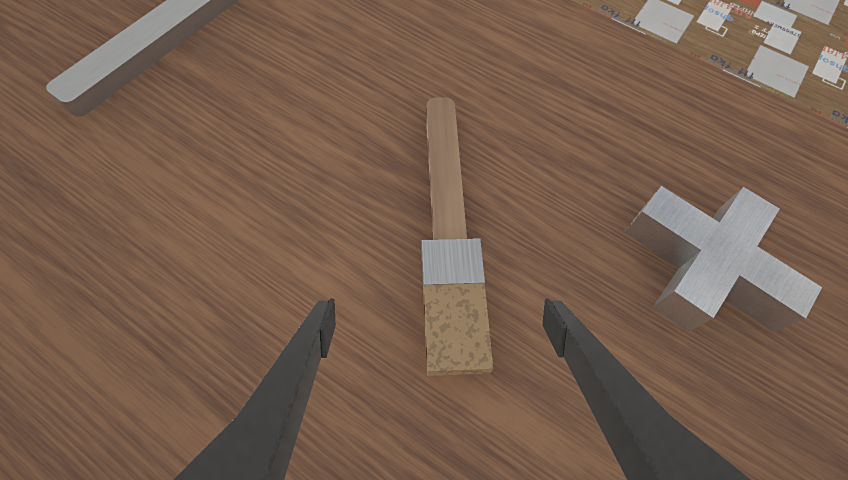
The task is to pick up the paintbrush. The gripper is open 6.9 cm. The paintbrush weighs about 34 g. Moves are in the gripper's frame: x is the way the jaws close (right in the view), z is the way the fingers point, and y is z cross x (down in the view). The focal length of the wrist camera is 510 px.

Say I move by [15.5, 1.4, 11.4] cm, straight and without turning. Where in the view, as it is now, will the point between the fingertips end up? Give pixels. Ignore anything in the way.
[703, 241]

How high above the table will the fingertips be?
1.2 cm

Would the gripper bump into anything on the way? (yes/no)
yes
